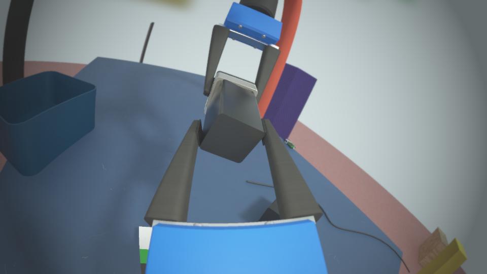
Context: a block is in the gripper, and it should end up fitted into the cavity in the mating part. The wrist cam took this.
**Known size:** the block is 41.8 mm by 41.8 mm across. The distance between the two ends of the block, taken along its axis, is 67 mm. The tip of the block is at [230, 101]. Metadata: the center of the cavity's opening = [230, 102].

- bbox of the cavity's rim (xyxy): [205, 78, 255, 123]
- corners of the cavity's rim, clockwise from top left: [217, 78], [255, 92], [240, 123], [205, 112]
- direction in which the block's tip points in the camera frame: [-0.06, -0.64, 0.76]
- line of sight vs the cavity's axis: 27.2°
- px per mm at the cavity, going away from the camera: 0.8
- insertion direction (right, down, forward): [-0.07, -0.62, 0.78]
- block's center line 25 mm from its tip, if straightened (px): [231, 112]
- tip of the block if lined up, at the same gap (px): [230, 103]
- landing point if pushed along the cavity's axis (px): [230, 100]

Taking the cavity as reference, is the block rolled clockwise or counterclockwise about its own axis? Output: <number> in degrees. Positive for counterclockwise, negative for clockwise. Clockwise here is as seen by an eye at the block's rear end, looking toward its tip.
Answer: -8.6

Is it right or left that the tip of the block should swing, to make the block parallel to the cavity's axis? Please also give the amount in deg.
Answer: 0.6° left

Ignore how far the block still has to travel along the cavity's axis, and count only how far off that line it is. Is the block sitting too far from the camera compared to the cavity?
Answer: No

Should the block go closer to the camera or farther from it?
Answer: Farther

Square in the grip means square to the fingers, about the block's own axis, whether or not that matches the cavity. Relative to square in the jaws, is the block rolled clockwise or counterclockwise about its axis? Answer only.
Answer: clockwise
